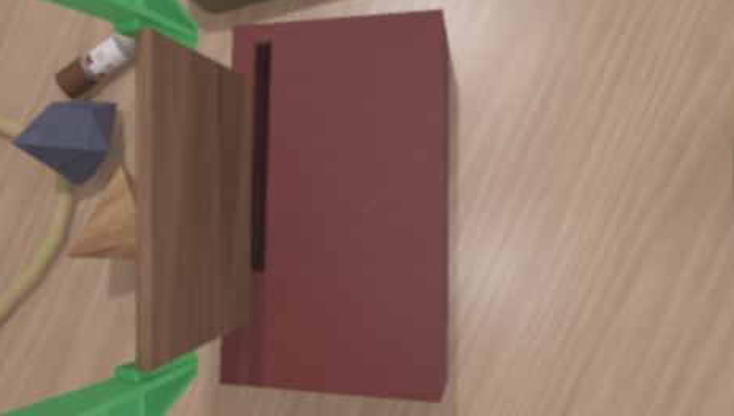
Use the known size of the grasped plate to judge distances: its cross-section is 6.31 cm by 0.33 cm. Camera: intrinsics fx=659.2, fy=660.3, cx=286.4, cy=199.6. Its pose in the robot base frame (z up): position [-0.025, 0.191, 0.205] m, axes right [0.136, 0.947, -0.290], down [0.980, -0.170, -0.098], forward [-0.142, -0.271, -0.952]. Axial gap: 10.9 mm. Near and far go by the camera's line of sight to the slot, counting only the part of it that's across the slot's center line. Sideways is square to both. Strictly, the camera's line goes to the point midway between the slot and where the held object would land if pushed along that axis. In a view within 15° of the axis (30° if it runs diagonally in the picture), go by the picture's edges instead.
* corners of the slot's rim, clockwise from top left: (255, 44), (270, 43), (263, 271), (247, 271)
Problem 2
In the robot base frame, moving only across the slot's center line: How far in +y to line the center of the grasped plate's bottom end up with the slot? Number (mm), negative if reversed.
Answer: 2
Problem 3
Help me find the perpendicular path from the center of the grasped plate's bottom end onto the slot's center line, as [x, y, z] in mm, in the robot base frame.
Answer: [-13.3, 2.1, 0.0]
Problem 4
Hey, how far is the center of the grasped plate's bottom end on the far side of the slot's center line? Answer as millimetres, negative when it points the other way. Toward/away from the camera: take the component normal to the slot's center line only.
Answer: -5
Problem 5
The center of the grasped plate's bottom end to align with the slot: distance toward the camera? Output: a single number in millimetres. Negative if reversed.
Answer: -5
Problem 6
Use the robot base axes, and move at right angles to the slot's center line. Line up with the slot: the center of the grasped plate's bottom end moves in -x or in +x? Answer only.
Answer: -x
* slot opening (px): (259, 155)
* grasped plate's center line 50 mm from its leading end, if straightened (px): (151, 174)
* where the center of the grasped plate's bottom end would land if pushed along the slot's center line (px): (258, 203)
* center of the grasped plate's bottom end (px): (244, 200)
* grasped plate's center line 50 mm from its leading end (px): (151, 200)
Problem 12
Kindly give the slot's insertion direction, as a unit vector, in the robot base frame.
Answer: [0.00, 0.00, -1.00]
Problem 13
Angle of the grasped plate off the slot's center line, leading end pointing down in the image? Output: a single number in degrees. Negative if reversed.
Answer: -5.2
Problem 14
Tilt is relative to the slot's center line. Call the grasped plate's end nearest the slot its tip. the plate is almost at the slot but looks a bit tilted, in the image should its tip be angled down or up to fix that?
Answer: its tip should be angled down.
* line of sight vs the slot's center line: 21.5°
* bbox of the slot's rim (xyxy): [247, 43, 270, 271]
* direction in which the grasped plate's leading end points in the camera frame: [0.29, 0.00, 0.96]
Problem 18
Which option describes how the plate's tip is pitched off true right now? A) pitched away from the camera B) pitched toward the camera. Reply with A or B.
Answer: A
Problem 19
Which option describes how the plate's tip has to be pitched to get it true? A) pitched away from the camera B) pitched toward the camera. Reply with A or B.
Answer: B
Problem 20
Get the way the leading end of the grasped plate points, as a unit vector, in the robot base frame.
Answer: [-0.10, 0.01, -1.00]
